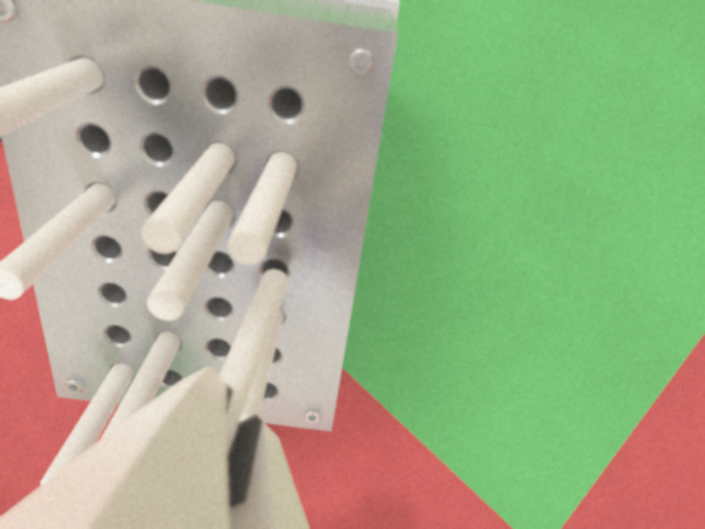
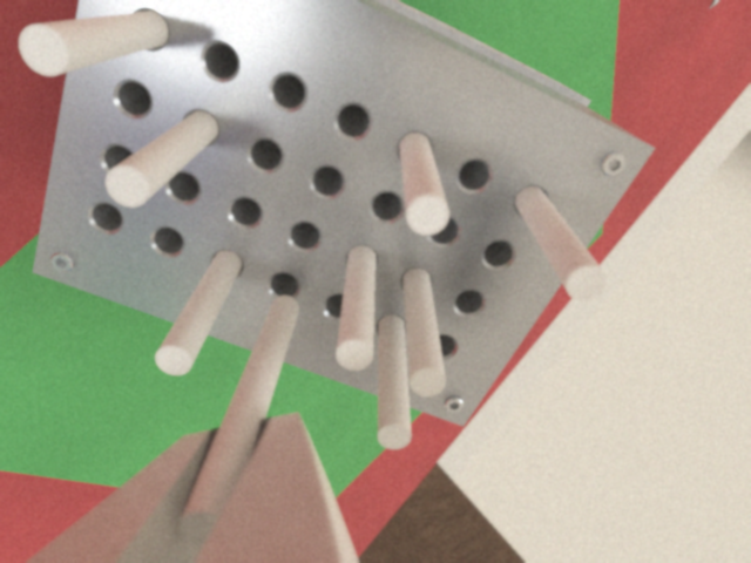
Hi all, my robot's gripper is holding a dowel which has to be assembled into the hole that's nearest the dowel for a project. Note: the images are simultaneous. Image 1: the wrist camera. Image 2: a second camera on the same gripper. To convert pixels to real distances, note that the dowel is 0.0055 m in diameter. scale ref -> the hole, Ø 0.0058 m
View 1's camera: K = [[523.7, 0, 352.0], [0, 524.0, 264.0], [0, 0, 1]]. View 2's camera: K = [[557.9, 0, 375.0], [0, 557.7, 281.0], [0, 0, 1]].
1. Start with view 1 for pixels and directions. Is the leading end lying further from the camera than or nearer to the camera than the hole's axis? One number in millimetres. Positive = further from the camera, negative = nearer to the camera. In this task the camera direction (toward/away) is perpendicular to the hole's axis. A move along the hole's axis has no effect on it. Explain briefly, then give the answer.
View 1: leading end at [275, 280], hole at [274, 271]
View 2: leading end at [285, 308], hole at [283, 286]
Let g be the gap along the axis, d the offset away from view 1's camera, and s the offset to the right in view 1
s ≈ 0.7 mm
In view 1 it looks 1.7 mm out along the axis: 0.55 g + 0.83 d = 1.7
In view 2 it looks 4.0 mm out along the axis: 0.5 g - 0.22 d + 0.83 s = 4.0
Solving: g = 6.0 mm, d = -1.9 mm
=> -1.9

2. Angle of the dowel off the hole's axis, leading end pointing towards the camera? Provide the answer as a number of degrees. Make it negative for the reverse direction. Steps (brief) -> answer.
Leading end at [275, 280]
20 mm back along its center line: [250, 344]
If it were straight, that would be at [256, 342]
The difference has a component of 3.9 px further from the camera
At about 4.34 px/mm, that's 3.9 / 4.34 = 0.9 mm
Its back end leans asin(0.9 / 20) = 3° that way, so its leading end points nearer to the camera
=> 3

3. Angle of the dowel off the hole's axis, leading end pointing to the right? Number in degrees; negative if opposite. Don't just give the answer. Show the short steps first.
Leading end at [275, 280]
20 mm back along its center line: [250, 344]
If it were straight, that would be at [256, 342]
The difference has a component of 5.5 px to the left
At about 5.73 px/mm, that's 5.5 / 5.73 = 1.0 mm
Its back end leans asin(1.0 / 20) = 3° that way, so its leading end points to the right
=> 3
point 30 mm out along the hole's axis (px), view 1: [245, 364]
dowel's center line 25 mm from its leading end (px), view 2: [258, 380]
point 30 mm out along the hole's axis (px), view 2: [254, 377]
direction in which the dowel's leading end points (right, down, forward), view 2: [0.02, -0.41, 0.91]
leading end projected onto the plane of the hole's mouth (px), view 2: [289, 293]
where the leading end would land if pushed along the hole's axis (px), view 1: [279, 266]
